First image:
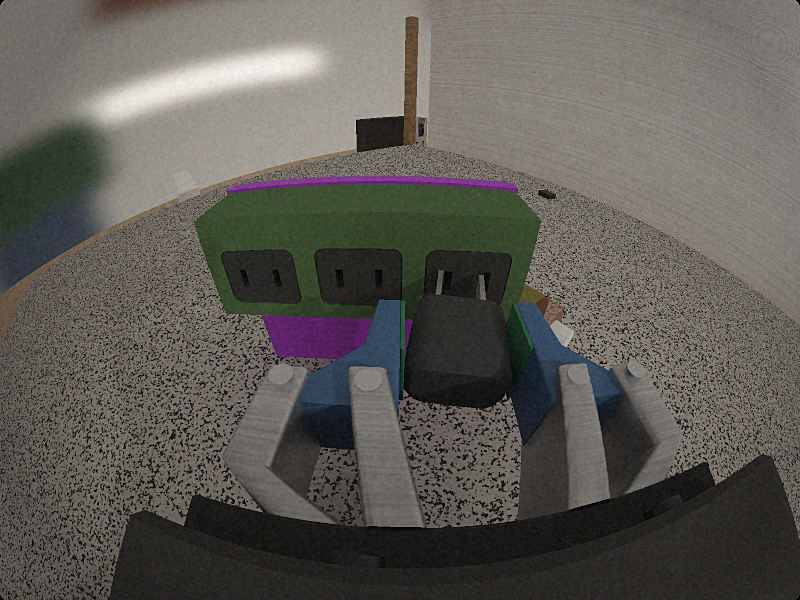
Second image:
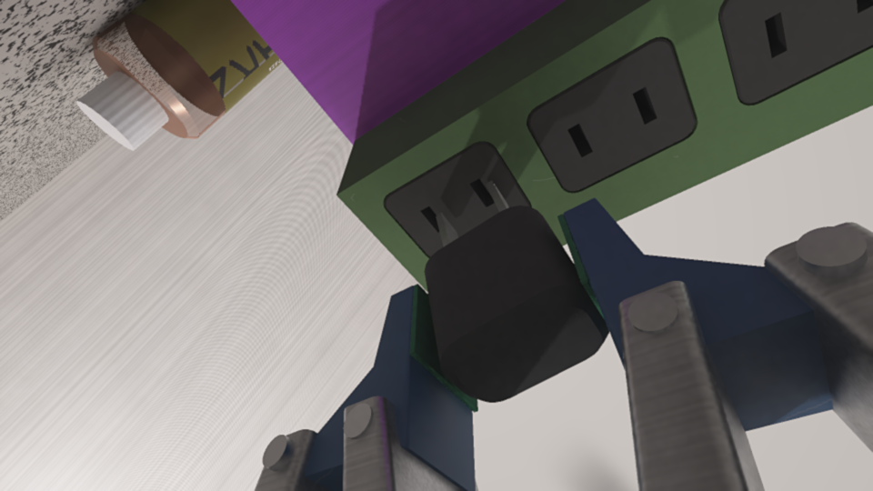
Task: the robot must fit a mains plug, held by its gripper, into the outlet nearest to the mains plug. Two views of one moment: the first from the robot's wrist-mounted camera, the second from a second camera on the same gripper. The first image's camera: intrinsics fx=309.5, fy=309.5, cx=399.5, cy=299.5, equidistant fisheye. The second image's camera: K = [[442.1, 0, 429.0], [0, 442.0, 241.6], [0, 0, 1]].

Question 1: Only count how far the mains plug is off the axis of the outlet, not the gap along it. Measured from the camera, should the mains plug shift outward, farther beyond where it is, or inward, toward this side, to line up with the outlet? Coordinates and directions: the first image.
Outward
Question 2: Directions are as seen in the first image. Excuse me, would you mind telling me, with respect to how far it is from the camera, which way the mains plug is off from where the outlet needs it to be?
Too near the camera
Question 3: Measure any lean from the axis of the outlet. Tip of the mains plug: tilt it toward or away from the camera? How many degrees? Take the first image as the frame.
Toward, 3.3°
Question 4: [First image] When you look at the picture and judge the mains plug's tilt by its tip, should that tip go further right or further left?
The tip should go further left.
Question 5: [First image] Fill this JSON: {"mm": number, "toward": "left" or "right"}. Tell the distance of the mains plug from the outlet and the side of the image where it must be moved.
{"mm": 2.0, "toward": "right"}
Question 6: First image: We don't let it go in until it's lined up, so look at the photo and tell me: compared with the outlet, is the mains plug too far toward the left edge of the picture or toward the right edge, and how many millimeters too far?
Toward the left edge, 2.0 mm
